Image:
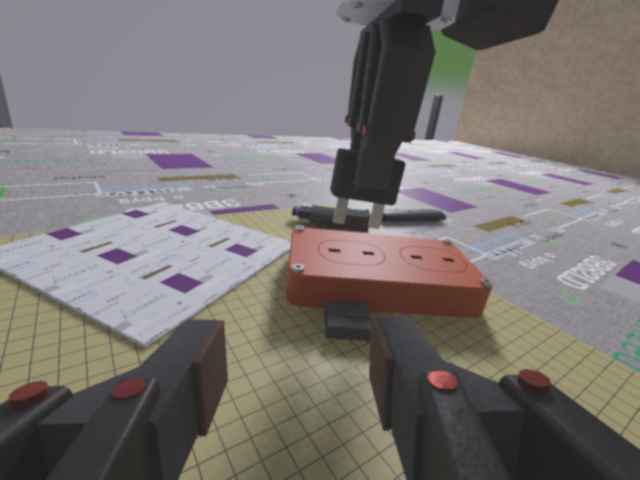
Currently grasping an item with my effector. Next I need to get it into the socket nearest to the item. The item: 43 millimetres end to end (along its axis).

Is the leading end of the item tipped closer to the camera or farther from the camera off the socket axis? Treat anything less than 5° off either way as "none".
none
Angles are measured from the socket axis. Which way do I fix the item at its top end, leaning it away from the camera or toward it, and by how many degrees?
Toward the camera, 4°
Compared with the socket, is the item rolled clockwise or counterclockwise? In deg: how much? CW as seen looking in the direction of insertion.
2° counterclockwise
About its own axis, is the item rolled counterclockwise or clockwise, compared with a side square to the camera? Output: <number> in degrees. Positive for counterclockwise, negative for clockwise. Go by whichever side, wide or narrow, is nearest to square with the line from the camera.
14
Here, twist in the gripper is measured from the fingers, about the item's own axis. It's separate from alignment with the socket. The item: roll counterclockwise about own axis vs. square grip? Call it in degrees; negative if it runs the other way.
0
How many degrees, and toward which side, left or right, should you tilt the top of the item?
3 degrees, left
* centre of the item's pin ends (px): (356, 225)
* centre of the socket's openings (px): (351, 251)
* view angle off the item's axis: 73°
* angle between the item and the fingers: 5°
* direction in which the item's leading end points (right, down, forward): [-0.18, 0.93, 0.32]
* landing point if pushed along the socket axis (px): (351, 254)
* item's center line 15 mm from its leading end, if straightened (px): (360, 201)
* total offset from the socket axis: 0.0038 m
